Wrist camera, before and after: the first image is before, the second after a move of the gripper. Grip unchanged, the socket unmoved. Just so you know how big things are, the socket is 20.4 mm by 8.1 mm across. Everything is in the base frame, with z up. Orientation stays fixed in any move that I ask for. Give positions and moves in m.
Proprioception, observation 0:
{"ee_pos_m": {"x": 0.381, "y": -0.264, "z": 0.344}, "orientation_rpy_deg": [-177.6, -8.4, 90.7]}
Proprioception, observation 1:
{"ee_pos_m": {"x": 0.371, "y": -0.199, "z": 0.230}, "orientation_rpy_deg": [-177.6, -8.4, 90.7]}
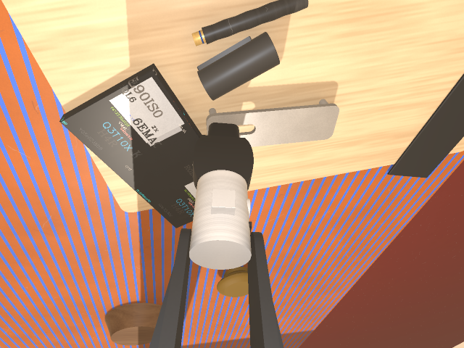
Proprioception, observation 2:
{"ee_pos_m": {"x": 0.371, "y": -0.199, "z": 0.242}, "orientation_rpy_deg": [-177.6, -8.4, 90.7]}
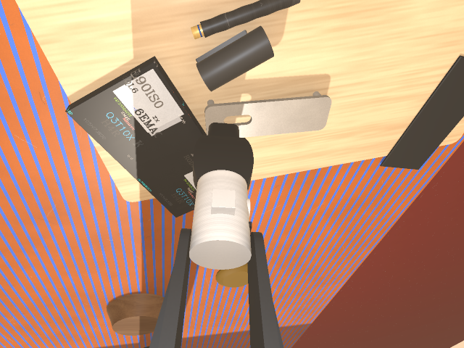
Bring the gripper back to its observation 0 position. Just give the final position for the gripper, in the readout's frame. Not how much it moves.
{"x": 0.381, "y": -0.264, "z": 0.344}
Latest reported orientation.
[-177.6, -8.4, 90.7]
